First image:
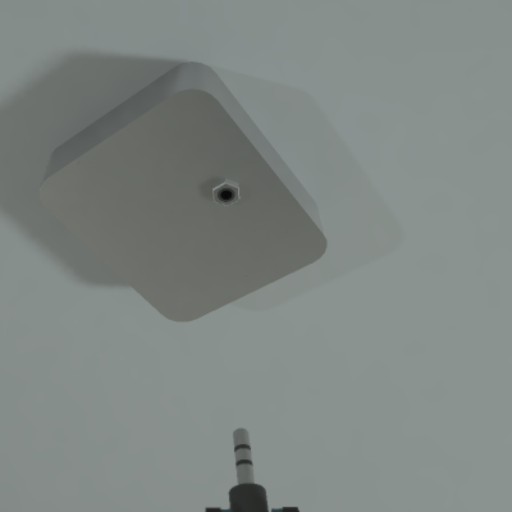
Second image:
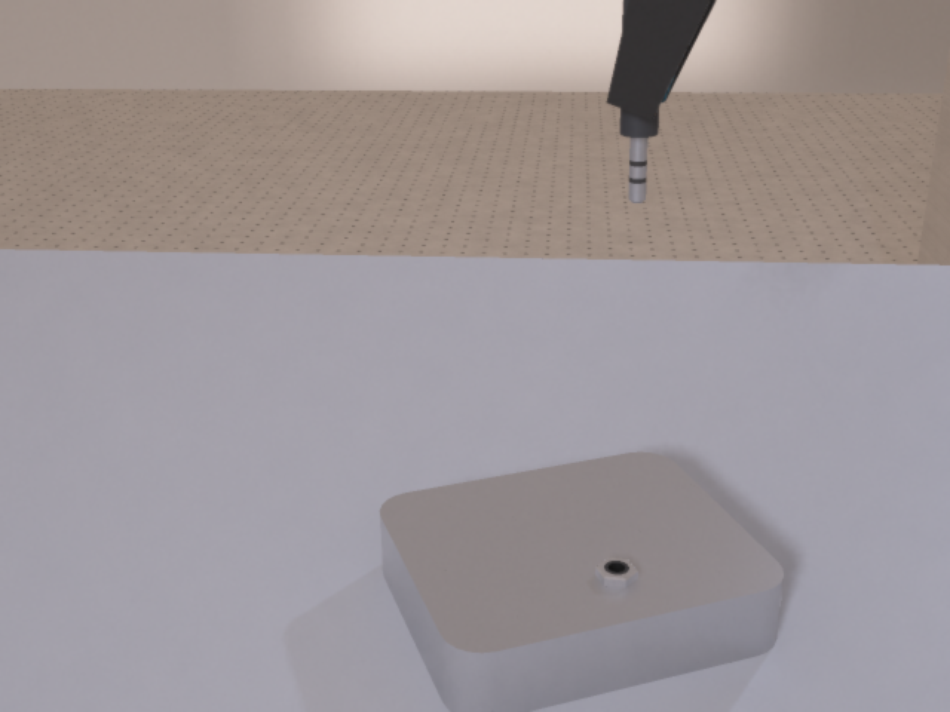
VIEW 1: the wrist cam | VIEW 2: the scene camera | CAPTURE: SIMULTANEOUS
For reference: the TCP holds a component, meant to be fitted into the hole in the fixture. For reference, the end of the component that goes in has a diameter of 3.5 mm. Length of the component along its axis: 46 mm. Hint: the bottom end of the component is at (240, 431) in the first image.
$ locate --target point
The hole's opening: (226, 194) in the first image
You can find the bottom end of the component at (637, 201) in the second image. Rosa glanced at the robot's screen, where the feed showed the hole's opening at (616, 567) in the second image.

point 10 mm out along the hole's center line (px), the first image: (227, 214)
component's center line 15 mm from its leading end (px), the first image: (247, 497)
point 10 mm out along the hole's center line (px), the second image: (618, 530)
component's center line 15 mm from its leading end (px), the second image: (639, 128)
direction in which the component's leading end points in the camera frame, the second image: [0.03, 0.90, 0.43]
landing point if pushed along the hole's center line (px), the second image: (619, 566)
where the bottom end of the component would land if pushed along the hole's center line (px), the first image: (224, 193)

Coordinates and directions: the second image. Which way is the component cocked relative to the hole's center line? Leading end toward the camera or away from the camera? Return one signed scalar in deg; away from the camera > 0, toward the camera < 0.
2

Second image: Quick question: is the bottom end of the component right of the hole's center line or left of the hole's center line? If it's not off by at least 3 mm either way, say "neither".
neither

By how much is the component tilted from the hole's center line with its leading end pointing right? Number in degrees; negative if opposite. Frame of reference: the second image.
1

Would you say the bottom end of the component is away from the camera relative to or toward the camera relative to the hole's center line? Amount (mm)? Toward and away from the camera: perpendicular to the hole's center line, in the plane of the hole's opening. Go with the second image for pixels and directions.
away, 1 mm
